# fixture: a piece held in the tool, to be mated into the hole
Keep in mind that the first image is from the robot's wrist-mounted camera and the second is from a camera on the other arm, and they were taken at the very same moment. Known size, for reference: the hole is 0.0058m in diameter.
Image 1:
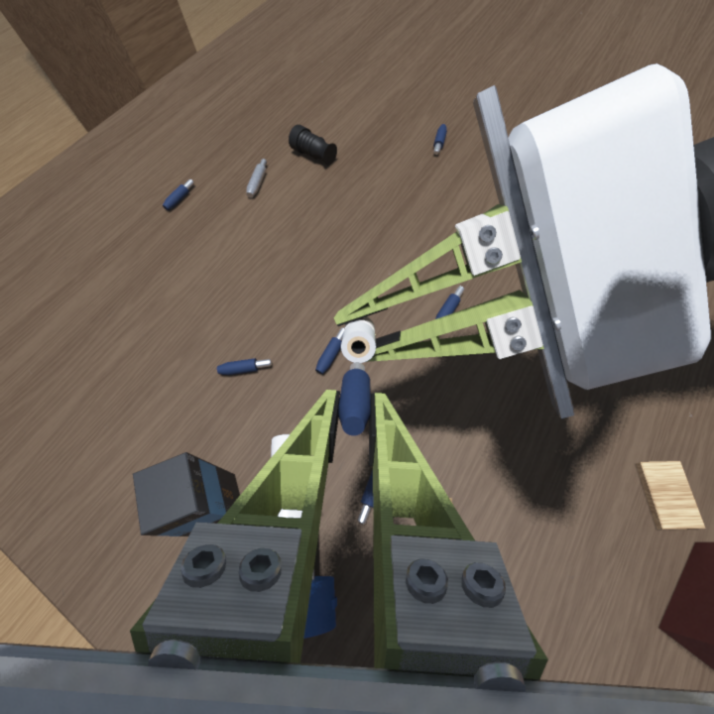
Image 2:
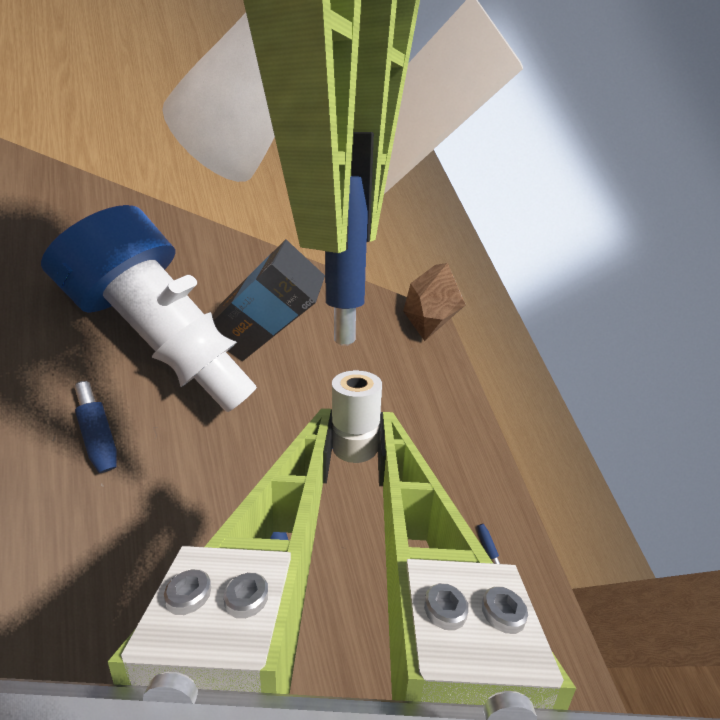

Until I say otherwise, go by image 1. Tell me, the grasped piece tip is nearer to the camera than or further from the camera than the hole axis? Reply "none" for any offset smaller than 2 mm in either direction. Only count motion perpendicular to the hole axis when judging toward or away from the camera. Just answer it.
Further

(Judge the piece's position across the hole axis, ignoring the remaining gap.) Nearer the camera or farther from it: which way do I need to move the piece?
Nearer the camera.

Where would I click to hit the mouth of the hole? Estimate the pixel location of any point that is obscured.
(358, 347)

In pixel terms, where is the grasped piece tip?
(357, 367)

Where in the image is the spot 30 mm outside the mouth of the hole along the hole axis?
(356, 381)

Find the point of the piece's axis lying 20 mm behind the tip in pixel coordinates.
(355, 393)

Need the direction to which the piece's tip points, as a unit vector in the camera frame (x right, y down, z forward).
[0.03, -0.39, 0.92]

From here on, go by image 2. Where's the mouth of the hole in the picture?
(357, 382)

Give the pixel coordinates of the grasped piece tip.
(344, 342)

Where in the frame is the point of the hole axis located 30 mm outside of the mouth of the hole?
(360, 272)

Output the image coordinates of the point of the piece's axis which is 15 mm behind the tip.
(345, 286)

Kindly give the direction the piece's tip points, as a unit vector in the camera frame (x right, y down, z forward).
[-0.03, 0.89, 0.46]

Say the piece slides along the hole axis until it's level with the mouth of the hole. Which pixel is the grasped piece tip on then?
(344, 379)

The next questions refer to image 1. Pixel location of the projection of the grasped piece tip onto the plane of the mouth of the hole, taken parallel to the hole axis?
(358, 356)
